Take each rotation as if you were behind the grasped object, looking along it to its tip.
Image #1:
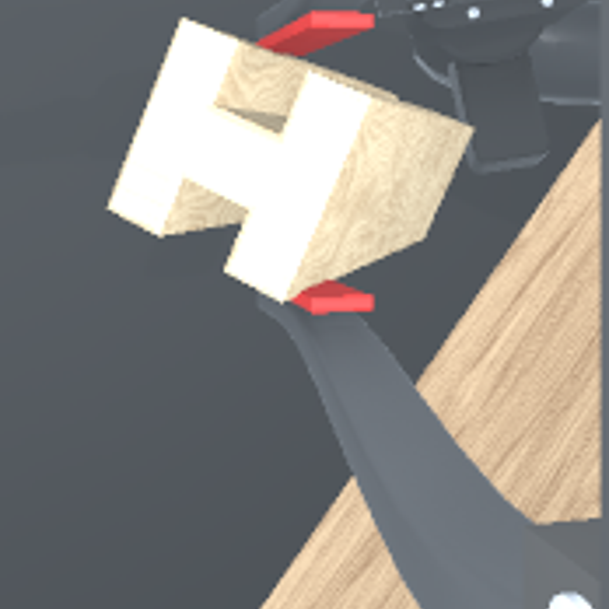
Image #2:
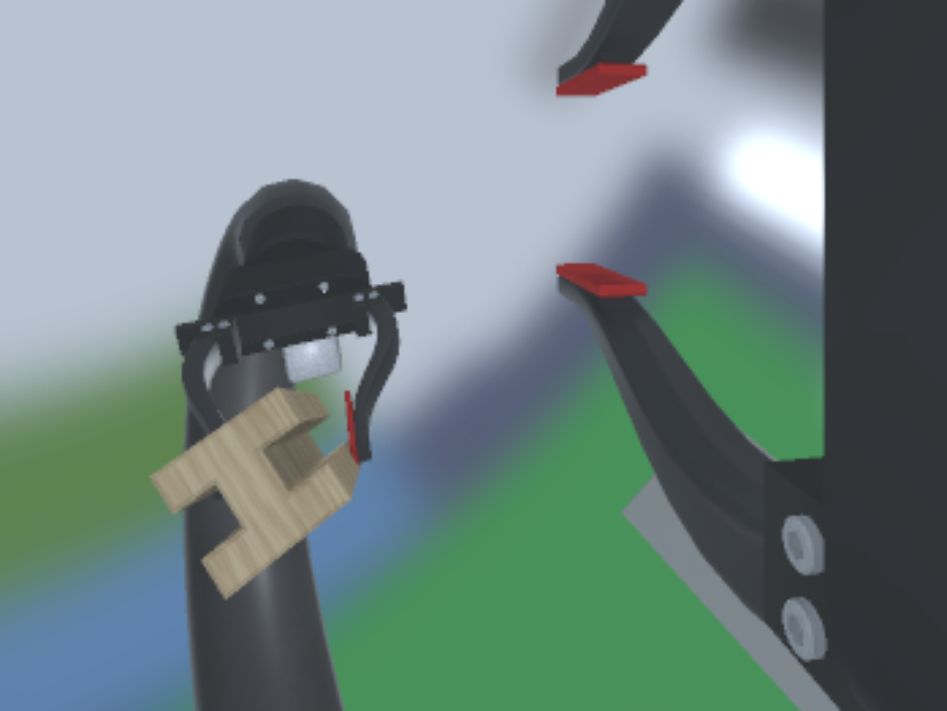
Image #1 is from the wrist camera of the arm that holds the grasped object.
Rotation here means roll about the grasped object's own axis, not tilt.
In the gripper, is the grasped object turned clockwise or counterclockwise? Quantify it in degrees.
Clockwise, 24 deg
